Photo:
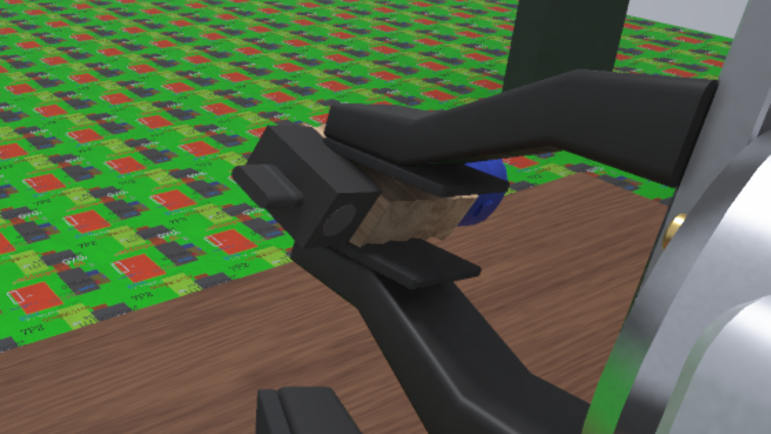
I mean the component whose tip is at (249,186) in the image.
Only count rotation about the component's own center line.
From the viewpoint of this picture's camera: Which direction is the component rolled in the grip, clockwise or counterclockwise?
clockwise
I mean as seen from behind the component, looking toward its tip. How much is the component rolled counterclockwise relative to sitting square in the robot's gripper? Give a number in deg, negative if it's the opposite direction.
+17.9
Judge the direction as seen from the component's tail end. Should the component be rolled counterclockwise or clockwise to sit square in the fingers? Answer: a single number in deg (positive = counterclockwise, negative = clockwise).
-17.9
